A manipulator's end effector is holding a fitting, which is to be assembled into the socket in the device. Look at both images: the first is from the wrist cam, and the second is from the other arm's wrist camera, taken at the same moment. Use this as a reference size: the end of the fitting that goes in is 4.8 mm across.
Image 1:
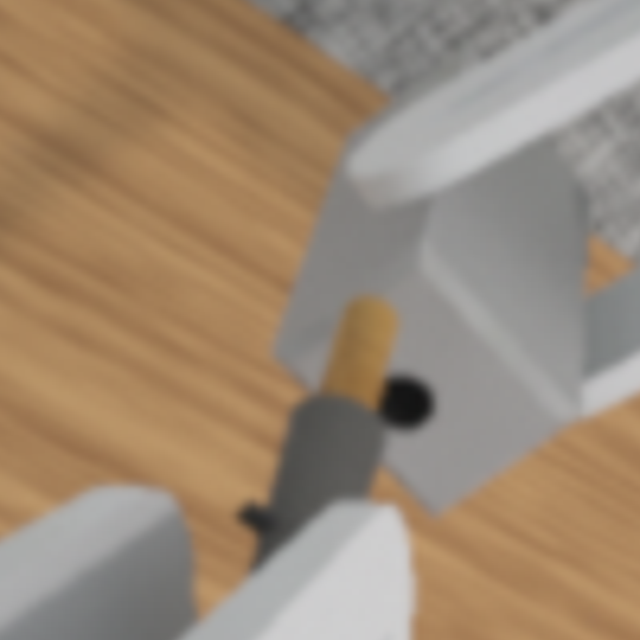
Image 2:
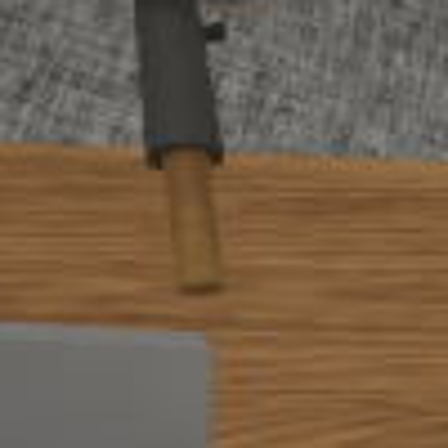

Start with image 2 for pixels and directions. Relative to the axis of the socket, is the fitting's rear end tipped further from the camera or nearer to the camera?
further
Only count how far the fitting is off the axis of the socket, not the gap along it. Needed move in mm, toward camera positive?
-6.0 mm
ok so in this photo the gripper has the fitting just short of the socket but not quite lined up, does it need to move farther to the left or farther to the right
farther to the left
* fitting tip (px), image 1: (372, 315)
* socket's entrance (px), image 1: (402, 403)
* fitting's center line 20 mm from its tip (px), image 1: (322, 482)
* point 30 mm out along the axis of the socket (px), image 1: (365, 581)
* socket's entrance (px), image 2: (111, 328)
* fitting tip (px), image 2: (202, 289)
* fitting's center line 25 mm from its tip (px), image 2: (172, 57)
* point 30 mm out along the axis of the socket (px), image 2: (117, 31)
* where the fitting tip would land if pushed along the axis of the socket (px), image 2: (200, 332)
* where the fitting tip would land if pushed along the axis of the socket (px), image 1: (377, 295)
